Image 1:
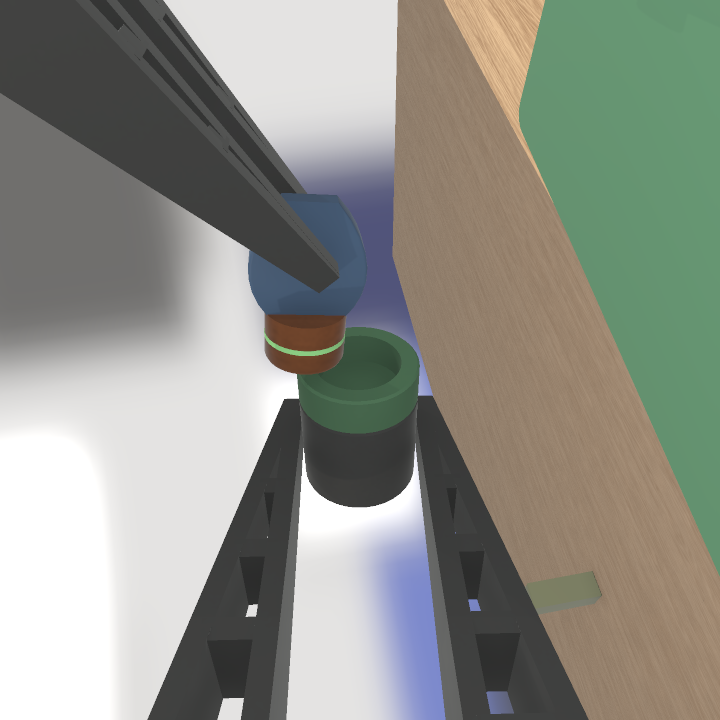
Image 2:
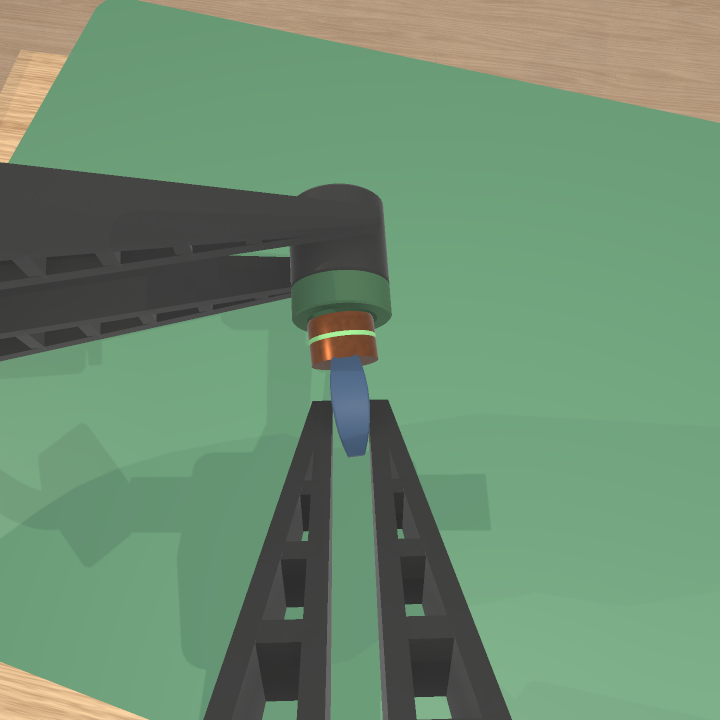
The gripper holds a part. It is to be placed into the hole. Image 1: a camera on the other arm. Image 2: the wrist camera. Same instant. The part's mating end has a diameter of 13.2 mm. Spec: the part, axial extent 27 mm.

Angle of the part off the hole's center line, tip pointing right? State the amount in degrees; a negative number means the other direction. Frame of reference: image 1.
-6

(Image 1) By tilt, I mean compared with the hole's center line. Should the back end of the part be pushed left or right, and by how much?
Left, 6°

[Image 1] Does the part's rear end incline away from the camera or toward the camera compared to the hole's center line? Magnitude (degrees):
away, 4°

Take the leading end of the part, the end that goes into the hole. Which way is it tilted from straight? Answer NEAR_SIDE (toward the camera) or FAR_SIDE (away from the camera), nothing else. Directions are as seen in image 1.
NEAR_SIDE

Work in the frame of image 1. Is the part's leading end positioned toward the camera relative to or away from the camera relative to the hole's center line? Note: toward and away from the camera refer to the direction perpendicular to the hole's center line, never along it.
toward

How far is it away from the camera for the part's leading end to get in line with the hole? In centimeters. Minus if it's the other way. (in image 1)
0.08
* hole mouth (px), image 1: x=357, y=361
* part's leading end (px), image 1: x=304, y=352
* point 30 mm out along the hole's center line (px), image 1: x=355, y=198
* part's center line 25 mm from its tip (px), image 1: x=309, y=211
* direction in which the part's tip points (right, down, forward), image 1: [-0.08, 0.82, 0.56]
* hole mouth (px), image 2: x=342, y=319
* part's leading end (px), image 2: x=339, y=319
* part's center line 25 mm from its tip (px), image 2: x=355, y=445
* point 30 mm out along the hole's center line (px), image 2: x=350, y=460
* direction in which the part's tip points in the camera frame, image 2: [-0.12, -0.98, 0.17]
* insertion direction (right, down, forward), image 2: [-0.06, -0.96, 0.27]
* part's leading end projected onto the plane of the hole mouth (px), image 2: x=339, y=305
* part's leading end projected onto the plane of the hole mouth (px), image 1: x=305, y=367
